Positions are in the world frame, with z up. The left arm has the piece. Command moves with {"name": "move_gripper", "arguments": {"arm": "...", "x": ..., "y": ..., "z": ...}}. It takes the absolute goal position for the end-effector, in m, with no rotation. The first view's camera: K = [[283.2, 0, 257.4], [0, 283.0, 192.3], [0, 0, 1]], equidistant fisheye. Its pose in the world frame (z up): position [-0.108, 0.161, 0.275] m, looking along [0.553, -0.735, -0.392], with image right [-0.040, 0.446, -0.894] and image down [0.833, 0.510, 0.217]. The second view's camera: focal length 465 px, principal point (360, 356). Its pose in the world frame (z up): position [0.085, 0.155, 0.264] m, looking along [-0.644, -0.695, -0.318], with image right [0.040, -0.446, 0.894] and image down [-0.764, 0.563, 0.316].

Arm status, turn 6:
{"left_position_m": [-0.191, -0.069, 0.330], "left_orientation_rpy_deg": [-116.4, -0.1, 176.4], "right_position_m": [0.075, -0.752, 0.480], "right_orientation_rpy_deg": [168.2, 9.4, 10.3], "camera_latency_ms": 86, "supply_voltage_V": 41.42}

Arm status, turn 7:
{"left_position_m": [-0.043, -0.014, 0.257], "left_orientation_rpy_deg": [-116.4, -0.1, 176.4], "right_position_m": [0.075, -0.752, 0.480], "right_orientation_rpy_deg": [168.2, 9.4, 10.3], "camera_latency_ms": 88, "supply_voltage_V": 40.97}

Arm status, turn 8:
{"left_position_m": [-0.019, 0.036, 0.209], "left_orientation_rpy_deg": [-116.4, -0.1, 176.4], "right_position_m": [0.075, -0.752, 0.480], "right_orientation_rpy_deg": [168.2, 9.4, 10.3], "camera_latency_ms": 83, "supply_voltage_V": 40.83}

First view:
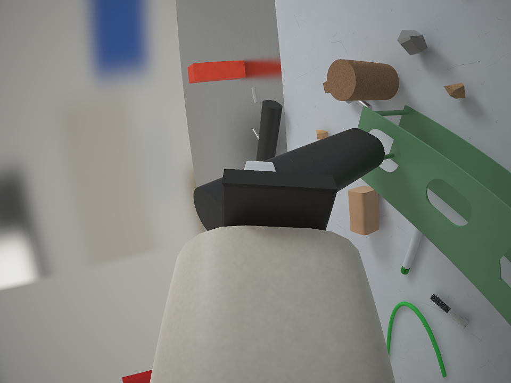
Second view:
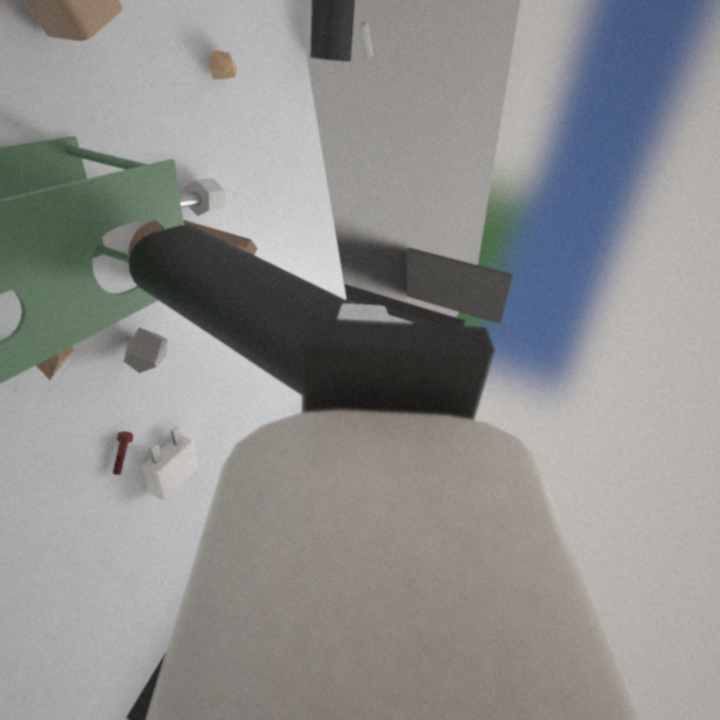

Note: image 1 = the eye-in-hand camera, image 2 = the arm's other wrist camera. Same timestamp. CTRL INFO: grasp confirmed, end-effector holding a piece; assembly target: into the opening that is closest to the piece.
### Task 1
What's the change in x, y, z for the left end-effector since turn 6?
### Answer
[0.172, 0.105, -0.121]

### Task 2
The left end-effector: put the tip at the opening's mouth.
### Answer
{"name": "move_gripper", "arguments": {"arm": "left", "x": -0.018, "y": 0.044, "z": 0.194}}

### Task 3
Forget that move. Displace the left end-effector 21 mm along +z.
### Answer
{"name": "move_gripper", "arguments": {"arm": "left", "x": -0.019, "y": 0.036, "z": 0.230}}
